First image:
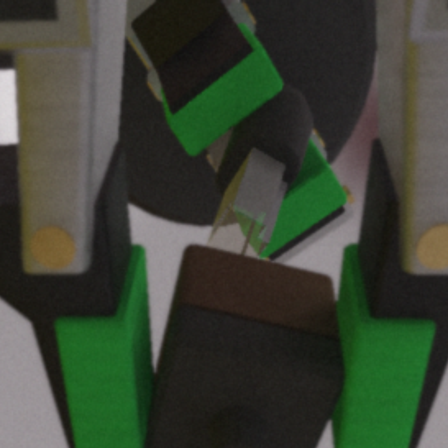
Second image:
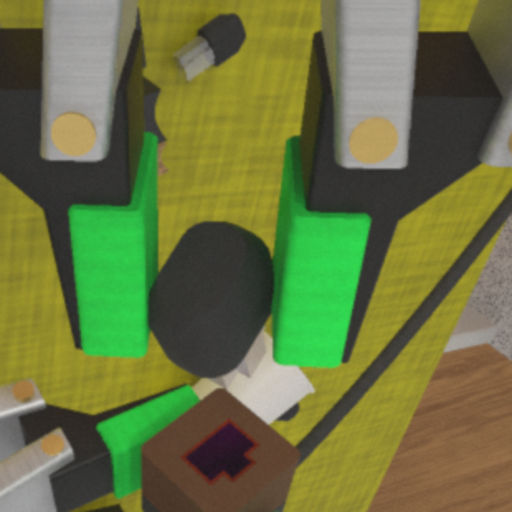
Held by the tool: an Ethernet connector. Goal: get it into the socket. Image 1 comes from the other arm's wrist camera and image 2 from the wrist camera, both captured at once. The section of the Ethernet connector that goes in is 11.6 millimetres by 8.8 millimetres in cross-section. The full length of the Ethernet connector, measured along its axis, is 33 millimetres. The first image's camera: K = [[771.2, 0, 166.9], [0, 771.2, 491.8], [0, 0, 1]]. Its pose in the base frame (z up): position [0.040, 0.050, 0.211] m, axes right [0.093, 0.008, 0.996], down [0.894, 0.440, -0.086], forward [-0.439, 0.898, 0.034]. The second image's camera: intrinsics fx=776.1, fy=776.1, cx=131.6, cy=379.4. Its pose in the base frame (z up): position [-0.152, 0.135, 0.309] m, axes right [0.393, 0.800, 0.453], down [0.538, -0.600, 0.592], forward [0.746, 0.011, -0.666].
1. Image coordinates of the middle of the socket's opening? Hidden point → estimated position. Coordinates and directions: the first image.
x=240, y=327
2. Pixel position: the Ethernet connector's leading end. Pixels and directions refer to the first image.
x=234, y=238
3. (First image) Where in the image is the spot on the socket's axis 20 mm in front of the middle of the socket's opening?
x=241, y=263
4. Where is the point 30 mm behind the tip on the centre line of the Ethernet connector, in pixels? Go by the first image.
x=274, y=121
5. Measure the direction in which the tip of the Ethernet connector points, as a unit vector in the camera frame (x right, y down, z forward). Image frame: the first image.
[-0.29, 0.87, -0.40]
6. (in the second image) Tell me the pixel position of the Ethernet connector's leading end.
x=228, y=349
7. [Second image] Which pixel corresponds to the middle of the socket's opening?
x=220, y=451
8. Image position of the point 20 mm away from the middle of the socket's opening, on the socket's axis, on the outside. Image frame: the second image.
x=230, y=386
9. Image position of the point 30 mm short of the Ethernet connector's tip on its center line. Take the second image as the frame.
x=204, y=276
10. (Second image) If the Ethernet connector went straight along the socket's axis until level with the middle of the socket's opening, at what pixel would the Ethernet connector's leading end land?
x=214, y=446
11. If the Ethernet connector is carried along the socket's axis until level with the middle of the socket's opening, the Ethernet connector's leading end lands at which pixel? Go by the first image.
x=230, y=324
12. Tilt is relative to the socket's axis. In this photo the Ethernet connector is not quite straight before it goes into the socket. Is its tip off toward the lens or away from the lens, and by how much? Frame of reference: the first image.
Away from the lens, 21°
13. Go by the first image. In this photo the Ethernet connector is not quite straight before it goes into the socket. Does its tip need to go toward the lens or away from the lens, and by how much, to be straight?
Toward the lens, 21°
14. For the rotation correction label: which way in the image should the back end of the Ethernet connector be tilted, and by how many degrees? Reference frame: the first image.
Left, 13°
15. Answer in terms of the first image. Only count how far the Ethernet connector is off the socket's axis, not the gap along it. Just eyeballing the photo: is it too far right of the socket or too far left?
It's too far left.
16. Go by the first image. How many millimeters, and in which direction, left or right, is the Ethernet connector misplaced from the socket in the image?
1 mm, left
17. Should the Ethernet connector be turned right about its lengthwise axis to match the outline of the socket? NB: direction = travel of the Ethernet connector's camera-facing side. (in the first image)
no
